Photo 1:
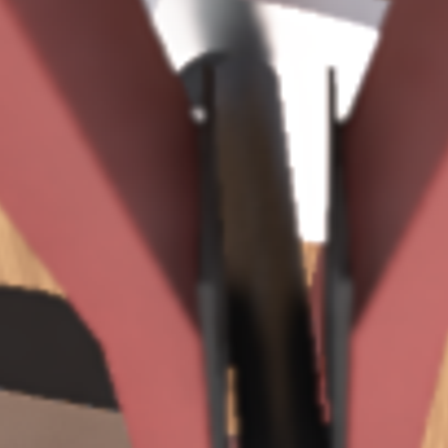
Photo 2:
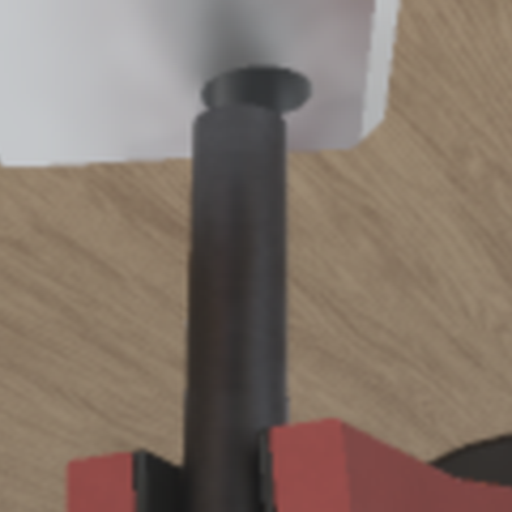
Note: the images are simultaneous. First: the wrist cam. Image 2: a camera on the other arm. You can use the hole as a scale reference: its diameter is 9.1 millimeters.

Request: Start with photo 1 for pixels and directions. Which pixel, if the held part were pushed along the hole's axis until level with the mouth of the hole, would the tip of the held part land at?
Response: (243, 73)
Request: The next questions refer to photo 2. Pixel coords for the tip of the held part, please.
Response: (239, 124)
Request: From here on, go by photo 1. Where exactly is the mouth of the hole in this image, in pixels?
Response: (222, 83)
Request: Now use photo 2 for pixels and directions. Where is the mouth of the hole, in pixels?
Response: (257, 93)
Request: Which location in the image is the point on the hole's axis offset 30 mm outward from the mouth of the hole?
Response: (284, 487)
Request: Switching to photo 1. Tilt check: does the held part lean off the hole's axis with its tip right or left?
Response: left
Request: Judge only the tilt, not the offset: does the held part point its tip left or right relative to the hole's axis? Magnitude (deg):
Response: left, 4.1 degrees
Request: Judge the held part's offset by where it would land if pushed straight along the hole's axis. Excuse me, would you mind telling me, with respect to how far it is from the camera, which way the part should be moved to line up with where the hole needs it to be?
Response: Farther from the camera
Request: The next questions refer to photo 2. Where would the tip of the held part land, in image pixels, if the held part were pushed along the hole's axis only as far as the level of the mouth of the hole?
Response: (238, 105)
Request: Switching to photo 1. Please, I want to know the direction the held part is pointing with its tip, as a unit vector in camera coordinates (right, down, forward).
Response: [-0.12, -0.81, 0.57]
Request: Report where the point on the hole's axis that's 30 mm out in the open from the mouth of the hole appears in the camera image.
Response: (222, 330)
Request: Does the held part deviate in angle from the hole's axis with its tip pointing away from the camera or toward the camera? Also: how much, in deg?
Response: 0.0 degrees
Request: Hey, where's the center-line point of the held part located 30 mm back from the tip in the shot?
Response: (270, 335)
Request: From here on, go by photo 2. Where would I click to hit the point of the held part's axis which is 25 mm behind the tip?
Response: (235, 449)
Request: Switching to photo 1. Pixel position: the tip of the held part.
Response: (243, 86)
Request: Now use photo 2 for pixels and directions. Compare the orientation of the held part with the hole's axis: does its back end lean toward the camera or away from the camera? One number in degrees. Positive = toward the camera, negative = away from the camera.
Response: -1.2
